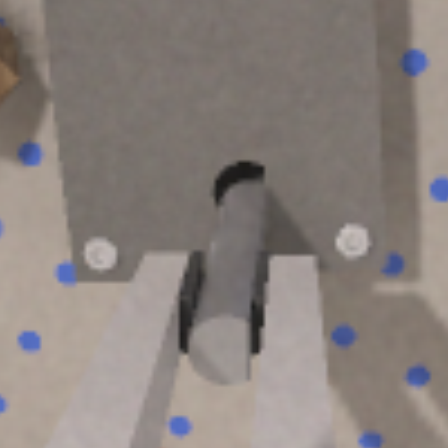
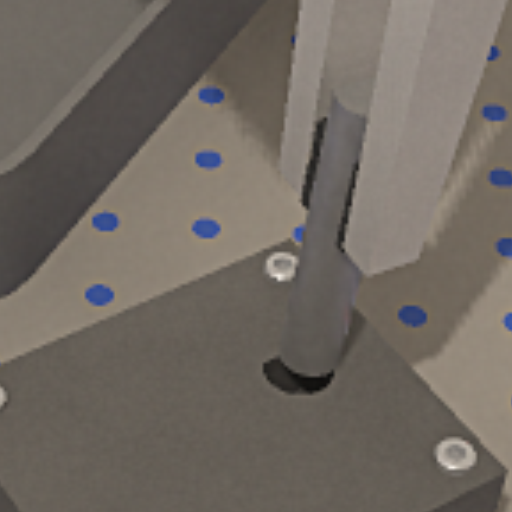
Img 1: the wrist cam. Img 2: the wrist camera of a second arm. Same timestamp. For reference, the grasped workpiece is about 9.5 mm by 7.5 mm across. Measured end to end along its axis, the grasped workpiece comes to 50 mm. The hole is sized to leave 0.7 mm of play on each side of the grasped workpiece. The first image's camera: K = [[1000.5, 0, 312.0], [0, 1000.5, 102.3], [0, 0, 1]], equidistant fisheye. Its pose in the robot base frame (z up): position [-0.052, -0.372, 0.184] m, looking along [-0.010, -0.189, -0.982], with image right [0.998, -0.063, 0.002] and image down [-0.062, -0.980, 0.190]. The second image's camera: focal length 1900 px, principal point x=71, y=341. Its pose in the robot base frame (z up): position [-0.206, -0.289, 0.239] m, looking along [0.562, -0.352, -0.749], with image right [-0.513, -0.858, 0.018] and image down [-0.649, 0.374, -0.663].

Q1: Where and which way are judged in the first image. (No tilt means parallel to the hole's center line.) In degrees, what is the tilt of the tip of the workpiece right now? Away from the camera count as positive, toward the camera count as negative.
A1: -3°
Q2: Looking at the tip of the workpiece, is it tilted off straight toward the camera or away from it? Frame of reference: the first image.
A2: Toward
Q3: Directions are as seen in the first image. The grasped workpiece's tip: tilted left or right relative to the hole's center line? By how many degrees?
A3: left, 1 degree
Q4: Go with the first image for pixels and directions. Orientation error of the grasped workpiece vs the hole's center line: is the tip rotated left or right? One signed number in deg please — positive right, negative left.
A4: -1
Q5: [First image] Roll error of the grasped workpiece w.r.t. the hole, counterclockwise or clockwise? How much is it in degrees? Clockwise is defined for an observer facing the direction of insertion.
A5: clockwise, 4 degrees
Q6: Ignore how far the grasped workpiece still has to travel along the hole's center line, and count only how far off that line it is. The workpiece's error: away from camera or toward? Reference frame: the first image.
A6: Away from the camera.
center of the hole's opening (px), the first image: x=245, y=192
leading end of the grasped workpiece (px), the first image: x=249, y=207
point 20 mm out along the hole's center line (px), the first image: x=237, y=230
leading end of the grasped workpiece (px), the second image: x=309, y=352
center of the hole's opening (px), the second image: x=298, y=367
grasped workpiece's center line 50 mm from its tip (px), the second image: x=369, y=94
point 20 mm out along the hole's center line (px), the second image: x=313, y=275
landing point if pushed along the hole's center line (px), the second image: x=308, y=359
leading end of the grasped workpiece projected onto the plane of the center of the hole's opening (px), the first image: x=250, y=205
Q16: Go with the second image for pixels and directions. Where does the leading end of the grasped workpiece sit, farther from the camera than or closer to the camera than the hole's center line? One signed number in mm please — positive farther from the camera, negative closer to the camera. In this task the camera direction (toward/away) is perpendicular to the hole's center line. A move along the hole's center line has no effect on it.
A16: +2
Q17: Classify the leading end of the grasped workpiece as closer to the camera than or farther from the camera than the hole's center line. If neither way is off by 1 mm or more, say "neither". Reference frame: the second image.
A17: farther
